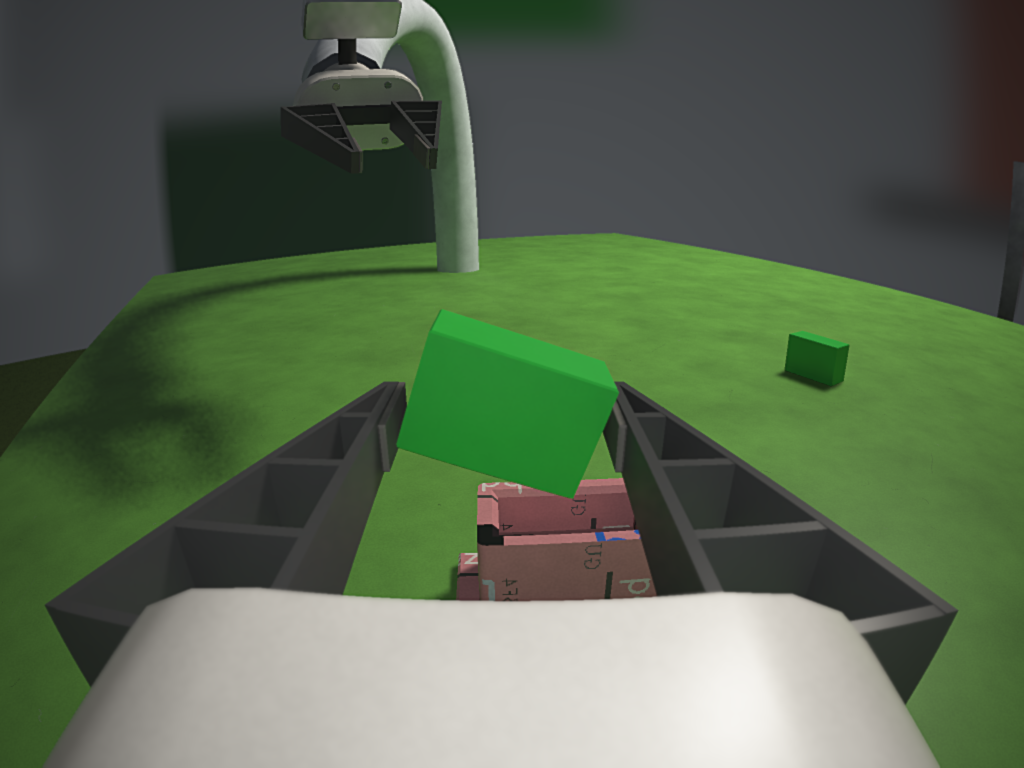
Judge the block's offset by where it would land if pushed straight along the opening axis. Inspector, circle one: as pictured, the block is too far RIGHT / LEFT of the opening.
Left
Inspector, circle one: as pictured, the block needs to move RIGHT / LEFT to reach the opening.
Right
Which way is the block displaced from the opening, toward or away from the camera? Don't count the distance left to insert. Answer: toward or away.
toward
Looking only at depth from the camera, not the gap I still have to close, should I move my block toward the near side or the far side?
Toward the far side.
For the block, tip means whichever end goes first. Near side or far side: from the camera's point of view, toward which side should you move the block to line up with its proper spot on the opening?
Far side
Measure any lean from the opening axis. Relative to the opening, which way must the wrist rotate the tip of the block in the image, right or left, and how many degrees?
Right, 19 degrees
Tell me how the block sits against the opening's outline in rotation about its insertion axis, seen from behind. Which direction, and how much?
Clockwise, 2 degrees
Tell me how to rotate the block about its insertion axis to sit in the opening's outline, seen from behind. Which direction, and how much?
Counterclockwise, 2 degrees
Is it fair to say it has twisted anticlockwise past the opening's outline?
No
